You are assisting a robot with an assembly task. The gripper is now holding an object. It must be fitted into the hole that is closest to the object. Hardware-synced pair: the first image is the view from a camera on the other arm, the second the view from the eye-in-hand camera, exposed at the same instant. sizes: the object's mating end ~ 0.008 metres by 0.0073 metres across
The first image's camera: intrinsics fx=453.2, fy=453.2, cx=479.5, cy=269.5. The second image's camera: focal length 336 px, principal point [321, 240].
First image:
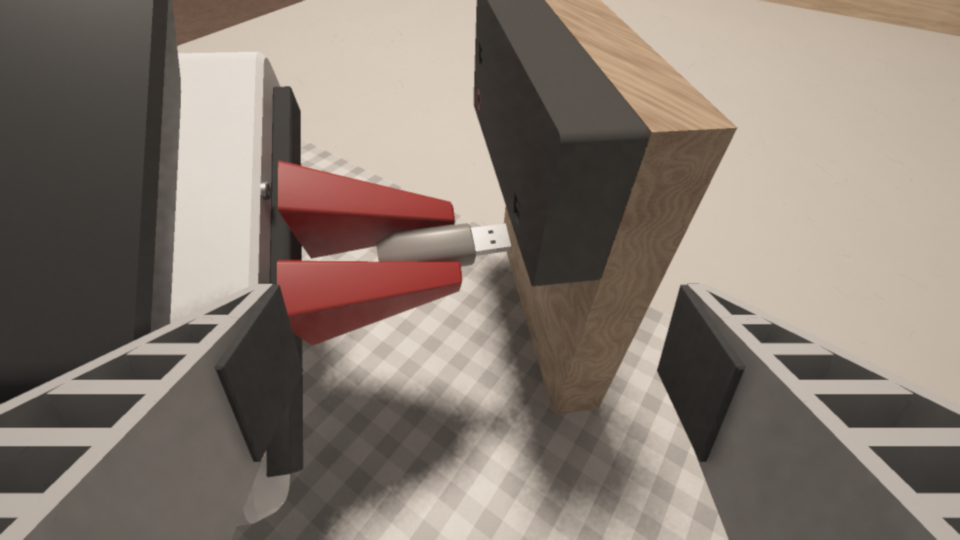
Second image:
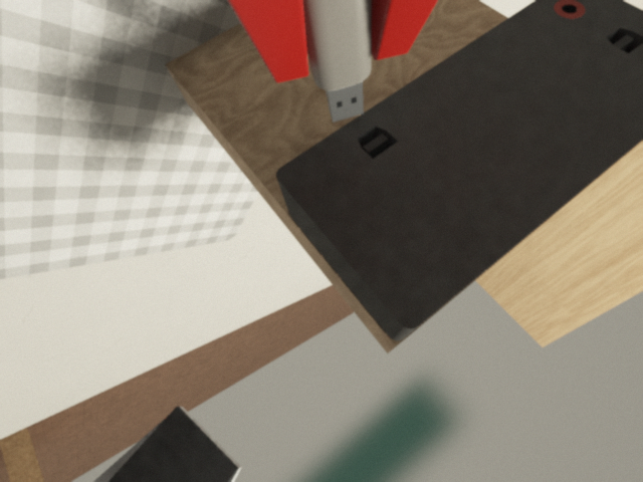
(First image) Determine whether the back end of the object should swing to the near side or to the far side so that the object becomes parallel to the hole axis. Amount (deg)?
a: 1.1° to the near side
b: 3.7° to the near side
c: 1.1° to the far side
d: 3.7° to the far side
d
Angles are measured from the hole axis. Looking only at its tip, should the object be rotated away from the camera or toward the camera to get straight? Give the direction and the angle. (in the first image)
Toward the camera, 3.7°
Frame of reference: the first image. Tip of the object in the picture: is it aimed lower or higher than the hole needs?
higher
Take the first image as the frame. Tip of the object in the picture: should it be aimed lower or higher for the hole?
lower
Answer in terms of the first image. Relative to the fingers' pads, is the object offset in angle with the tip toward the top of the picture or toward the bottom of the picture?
Up
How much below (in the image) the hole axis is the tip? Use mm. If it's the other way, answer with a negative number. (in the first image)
9.2
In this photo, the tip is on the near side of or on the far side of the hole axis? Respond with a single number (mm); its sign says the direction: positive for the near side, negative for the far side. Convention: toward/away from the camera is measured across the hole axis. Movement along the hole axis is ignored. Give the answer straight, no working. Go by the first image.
-7.6
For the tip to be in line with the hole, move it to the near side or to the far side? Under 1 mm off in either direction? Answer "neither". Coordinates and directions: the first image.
Near side
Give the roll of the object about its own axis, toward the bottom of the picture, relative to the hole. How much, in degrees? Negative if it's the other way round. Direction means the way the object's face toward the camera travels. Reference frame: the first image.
24.1
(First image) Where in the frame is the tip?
[506, 239]
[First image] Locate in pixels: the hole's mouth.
[516, 209]
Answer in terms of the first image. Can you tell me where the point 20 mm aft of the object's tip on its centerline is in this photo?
[446, 247]
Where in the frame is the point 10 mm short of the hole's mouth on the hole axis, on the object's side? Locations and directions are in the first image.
[484, 211]
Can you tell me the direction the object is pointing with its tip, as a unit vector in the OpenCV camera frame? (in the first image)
[0.97, -0.14, 0.20]
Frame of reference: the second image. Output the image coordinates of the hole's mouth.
[375, 140]
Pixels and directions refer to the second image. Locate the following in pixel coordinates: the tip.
[344, 107]
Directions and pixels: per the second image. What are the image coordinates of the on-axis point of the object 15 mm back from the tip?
[339, 58]
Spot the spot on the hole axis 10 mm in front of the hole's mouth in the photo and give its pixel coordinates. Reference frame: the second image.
[378, 110]
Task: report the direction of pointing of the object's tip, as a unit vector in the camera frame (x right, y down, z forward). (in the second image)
[0.14, 0.34, 0.93]
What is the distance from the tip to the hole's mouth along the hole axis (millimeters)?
2.2
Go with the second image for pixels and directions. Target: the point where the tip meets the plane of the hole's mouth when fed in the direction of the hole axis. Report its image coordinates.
[344, 113]
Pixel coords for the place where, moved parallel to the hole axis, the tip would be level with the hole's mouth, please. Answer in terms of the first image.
[513, 238]
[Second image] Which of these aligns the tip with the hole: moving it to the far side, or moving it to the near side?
Near side
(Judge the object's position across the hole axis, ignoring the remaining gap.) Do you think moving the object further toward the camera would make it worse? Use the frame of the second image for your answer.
No
